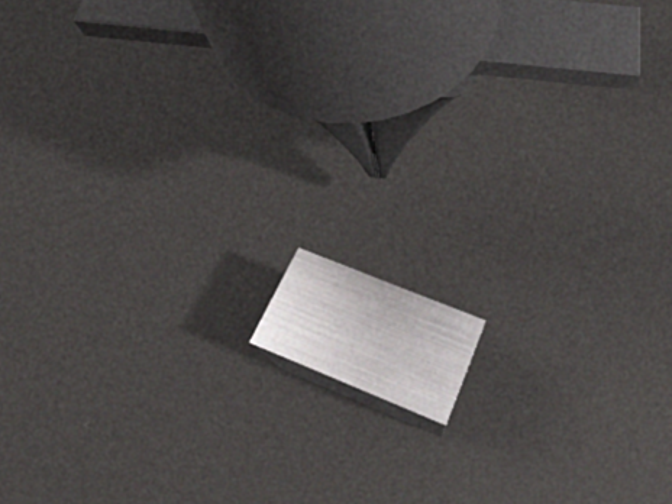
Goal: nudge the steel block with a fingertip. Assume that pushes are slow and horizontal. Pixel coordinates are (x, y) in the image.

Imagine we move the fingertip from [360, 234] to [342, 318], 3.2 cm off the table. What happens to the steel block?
It slides, and turns counterclockwise by about 20° (seen from above).
